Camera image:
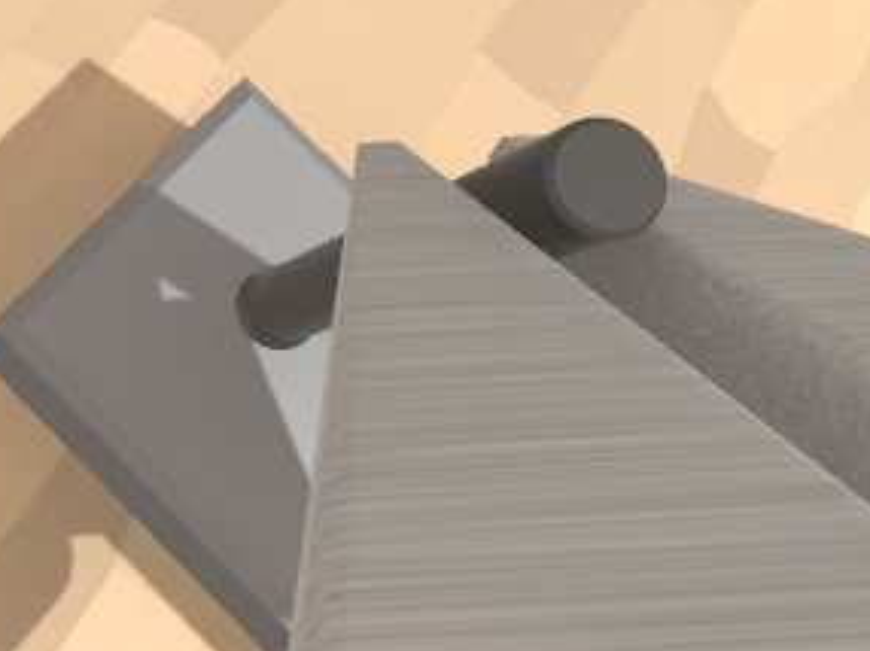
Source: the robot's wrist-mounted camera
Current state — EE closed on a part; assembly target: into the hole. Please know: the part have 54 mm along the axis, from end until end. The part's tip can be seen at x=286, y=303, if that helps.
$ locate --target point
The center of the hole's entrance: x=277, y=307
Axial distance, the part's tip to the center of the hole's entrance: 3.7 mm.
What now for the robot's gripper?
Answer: It's lined up and straight, so slide it straight in.

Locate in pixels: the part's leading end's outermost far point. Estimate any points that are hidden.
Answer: x=321, y=290

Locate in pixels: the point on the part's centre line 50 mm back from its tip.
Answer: x=571, y=190

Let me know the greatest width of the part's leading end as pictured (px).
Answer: 77 px

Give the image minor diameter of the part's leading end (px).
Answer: 72 px

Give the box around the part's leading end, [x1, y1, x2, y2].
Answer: [249, 266, 324, 340]

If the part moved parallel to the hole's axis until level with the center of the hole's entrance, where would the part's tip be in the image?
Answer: x=274, y=307

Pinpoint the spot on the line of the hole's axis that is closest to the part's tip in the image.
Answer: x=290, y=302
